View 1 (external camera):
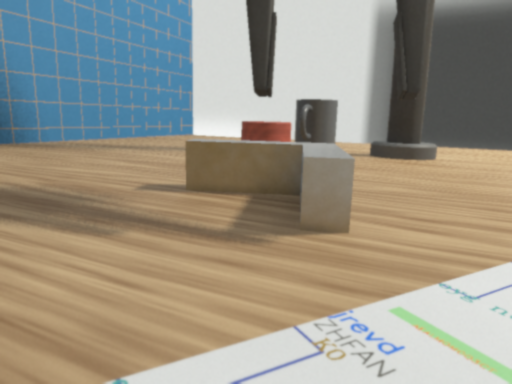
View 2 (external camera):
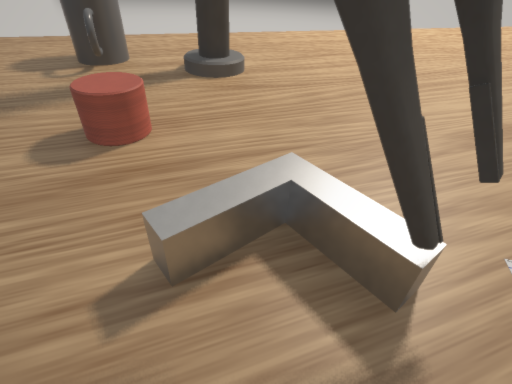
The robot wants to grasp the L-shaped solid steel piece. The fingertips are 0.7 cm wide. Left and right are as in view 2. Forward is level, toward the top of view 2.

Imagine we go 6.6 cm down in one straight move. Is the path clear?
No
